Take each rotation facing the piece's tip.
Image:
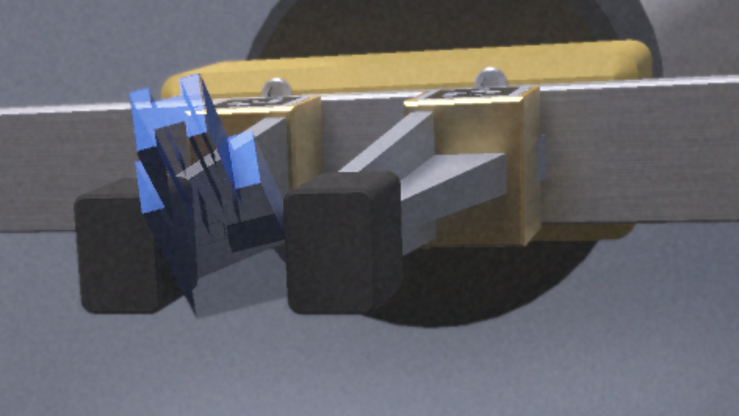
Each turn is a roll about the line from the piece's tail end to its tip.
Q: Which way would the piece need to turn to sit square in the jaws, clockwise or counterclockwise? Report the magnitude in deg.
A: Clockwise, 16 degrees
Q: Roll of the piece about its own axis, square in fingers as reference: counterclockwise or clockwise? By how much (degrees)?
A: Counterclockwise, 16 degrees
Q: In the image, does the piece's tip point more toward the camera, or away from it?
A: Toward
